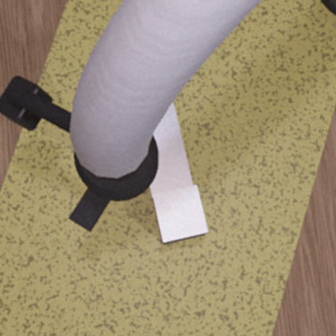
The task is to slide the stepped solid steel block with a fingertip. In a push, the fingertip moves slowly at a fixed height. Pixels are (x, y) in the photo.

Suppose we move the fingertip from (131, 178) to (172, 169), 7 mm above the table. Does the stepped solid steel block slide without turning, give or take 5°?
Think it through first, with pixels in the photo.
In the photo, it goes mostly right.
The center of mass is at (173, 193).
The push's line passes above the center of mass.
Pushing right, above the center of mass, turns it clockwise.
Answer: No.
